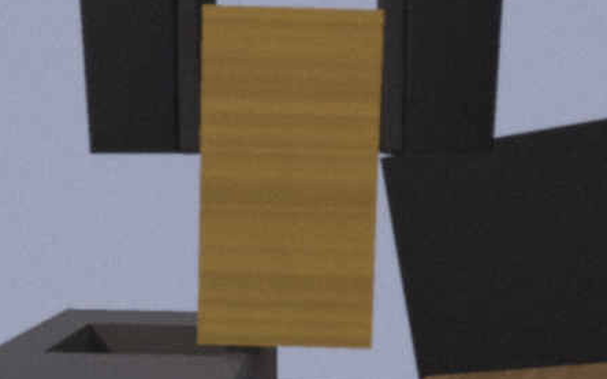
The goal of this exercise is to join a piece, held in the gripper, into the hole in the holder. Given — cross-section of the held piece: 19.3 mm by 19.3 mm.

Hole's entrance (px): [149, 338]
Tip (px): [287, 331]
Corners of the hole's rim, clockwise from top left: [42, 352], [88, 323], [240, 326], [219, 356]
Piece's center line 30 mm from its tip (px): [294, 76]
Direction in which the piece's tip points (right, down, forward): [-0.03, 0.99, 0.12]
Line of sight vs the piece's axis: 80°
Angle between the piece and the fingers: 2°
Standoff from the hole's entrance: 1.0 mm
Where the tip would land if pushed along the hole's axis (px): [287, 339]
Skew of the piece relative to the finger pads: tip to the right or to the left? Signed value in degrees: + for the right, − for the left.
-2
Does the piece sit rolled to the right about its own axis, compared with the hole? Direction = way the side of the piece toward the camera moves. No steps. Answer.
Yes
